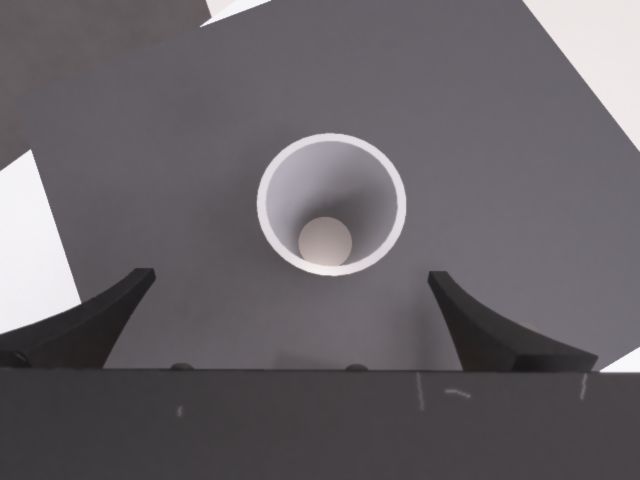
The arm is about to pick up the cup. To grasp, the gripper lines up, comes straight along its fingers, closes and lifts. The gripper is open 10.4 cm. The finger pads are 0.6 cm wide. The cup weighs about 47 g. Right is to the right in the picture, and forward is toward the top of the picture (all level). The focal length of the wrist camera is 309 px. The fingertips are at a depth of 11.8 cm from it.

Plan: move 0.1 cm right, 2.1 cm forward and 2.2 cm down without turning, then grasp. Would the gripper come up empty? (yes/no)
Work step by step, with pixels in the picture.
Open fingertips: (187, 232) and (411, 235)
Their height above the table: 6.9 cm
Way in: clear.
The fingers overlap it by 2.6 cm from their tips.
Width at the pads: 5.2 cm
Once gripped, the pads press on it about 25° from head-on.
Weight: about 47 g
Center of mass: (327, 228)
The pads can hold that.
Answer: no
